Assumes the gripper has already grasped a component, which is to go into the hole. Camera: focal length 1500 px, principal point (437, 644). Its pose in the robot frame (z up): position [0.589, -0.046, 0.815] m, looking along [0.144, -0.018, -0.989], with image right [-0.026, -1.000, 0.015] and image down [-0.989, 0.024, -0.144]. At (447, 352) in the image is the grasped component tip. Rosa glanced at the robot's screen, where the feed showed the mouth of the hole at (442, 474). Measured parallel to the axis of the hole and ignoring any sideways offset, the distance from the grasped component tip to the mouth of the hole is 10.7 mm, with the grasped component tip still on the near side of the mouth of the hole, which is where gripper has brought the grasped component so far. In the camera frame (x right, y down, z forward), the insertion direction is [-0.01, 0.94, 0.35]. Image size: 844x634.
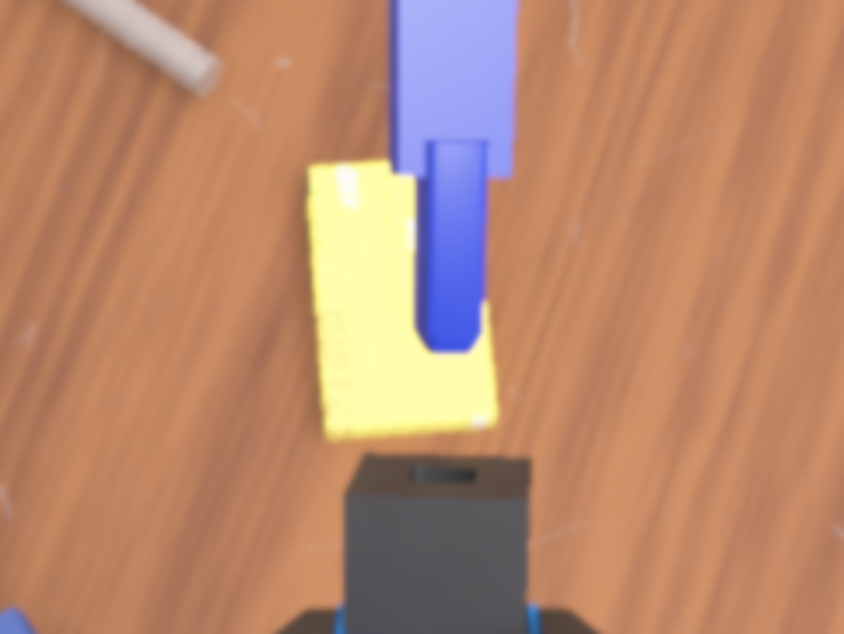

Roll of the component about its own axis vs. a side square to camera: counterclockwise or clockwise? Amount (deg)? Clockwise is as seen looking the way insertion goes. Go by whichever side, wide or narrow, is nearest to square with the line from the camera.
Unclear from this view: somewhere between 5° counterclockwise and 33° counterclockwise. A closer look or another angle would help.

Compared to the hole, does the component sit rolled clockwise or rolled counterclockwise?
counterclockwise

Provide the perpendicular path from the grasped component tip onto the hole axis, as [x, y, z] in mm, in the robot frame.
[-1.4, 0.4, 2.6]

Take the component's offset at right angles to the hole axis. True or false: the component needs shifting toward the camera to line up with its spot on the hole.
True

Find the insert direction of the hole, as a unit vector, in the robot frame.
[-0.88, 0.03, -0.48]

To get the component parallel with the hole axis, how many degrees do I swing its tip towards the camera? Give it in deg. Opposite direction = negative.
0

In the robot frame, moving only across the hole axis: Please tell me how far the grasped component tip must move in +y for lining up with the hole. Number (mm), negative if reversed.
0
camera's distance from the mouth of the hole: 13.9 cm
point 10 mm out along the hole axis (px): (443, 365)
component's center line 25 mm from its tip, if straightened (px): (451, 57)
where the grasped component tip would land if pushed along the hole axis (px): (445, 467)
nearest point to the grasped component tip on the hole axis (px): (444, 357)
